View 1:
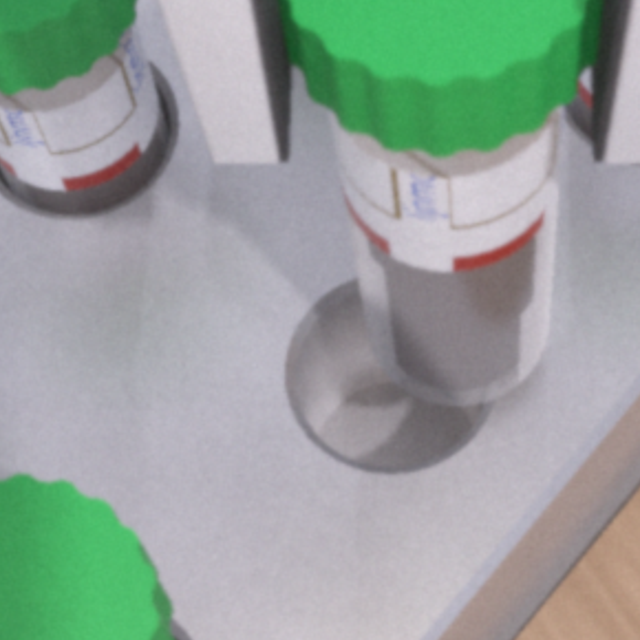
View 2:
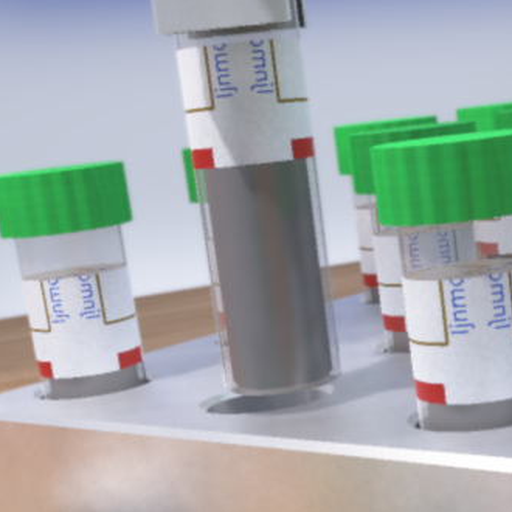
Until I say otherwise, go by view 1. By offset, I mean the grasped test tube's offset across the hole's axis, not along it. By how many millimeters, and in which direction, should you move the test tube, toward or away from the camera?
4.4 mm toward the camera
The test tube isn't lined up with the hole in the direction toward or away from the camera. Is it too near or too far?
Too far
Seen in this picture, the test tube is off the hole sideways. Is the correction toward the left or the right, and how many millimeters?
Toward the left, 7.9 mm
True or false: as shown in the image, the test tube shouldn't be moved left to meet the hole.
False
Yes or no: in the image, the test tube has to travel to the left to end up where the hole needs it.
Yes
